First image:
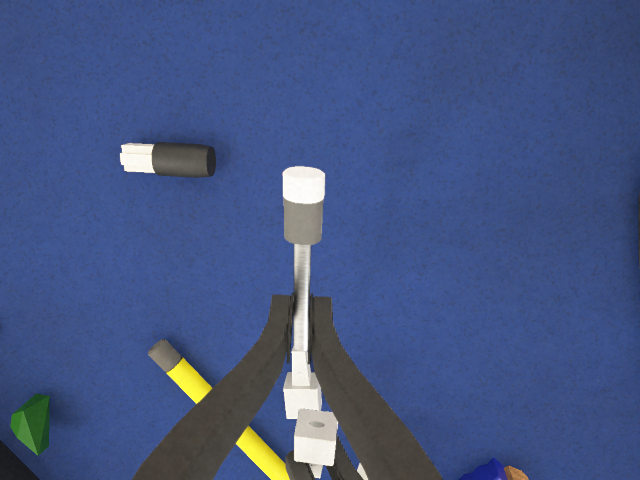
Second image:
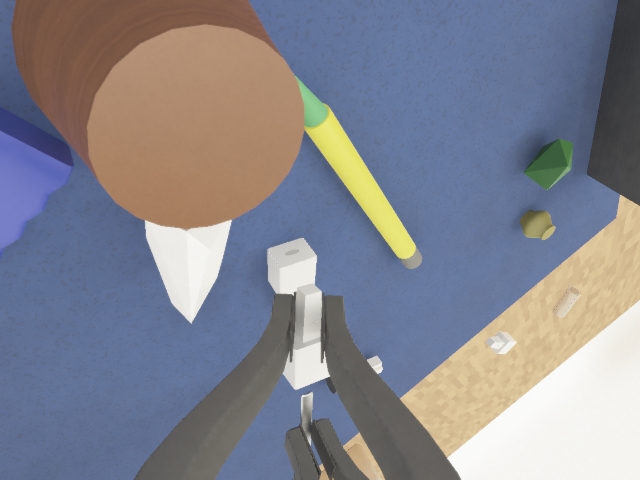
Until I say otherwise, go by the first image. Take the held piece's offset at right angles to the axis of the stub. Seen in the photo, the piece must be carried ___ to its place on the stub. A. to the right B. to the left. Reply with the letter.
B
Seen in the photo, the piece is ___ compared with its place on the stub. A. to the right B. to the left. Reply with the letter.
A
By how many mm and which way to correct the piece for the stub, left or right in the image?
8 mm left
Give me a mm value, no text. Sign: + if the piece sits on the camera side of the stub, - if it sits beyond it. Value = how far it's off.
16
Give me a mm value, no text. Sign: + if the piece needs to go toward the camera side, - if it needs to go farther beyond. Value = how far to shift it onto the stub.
-16
